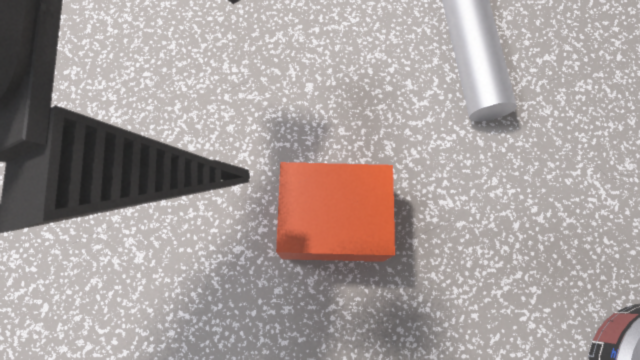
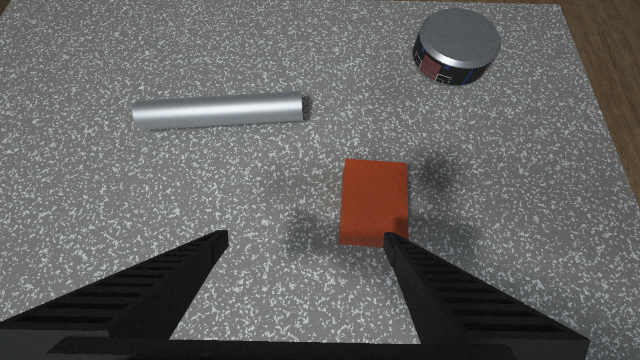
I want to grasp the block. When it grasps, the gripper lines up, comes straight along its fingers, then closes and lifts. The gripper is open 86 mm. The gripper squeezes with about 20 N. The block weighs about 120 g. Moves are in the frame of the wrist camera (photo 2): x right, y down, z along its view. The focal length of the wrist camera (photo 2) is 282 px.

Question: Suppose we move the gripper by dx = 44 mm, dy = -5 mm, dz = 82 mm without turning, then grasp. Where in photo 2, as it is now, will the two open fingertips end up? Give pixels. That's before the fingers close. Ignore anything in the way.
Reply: (311, 212) and (413, 214)

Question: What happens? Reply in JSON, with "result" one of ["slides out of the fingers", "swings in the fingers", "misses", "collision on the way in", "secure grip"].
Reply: {"result": "secure grip"}

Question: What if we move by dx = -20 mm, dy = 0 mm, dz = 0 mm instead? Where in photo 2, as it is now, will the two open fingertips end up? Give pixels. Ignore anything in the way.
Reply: (192, 237) and (347, 240)

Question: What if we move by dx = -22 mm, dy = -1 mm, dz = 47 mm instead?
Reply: (219, 223) and (338, 224)
